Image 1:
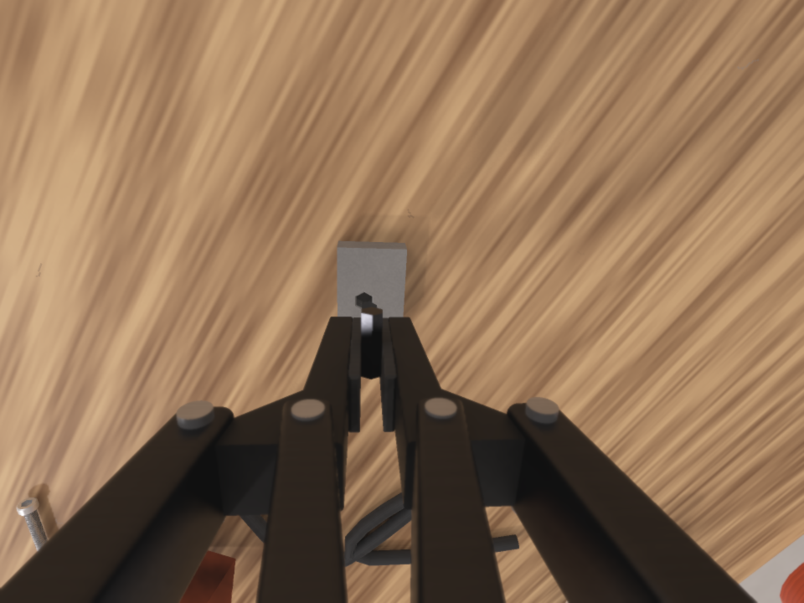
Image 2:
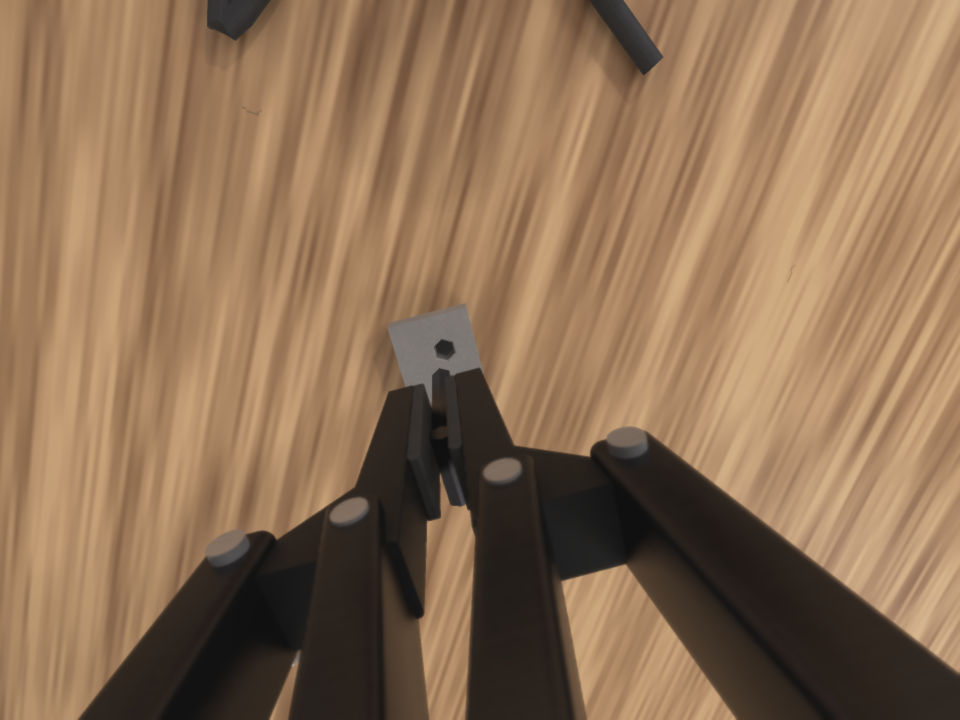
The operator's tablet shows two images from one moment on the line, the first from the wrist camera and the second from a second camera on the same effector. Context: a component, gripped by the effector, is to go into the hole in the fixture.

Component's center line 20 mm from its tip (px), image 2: [443, 411]
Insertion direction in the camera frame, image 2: [-0.06, -0.26, 0.96]
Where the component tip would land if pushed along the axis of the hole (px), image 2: [442, 362]
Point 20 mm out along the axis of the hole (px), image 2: [444, 371]
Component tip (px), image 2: [442, 376]
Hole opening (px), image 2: [444, 350]

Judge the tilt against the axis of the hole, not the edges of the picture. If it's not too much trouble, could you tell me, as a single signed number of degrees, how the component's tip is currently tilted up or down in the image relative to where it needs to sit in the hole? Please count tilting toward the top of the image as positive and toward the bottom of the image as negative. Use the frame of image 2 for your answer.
+4°

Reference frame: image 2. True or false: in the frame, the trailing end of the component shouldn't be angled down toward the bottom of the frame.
True
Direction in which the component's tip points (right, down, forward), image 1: [-0.08, -0.33, 0.94]

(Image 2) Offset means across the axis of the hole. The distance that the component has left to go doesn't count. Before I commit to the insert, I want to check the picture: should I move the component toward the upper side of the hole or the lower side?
Move it toward the upper side in the picture.

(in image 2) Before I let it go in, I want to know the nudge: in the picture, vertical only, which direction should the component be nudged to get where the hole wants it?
Up
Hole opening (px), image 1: [364, 301]

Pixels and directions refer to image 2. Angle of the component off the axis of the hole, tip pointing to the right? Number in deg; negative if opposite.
-1

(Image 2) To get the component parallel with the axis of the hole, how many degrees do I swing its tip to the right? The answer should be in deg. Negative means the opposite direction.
1
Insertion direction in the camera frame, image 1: [-0.08, -0.39, 0.92]
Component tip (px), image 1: [369, 308]
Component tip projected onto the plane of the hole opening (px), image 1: [368, 291]
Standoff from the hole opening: 13.0 mm
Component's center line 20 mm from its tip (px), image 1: [370, 337]

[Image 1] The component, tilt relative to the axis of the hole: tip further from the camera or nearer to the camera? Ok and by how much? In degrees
Further, 4°

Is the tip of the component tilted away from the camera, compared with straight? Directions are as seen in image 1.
Yes
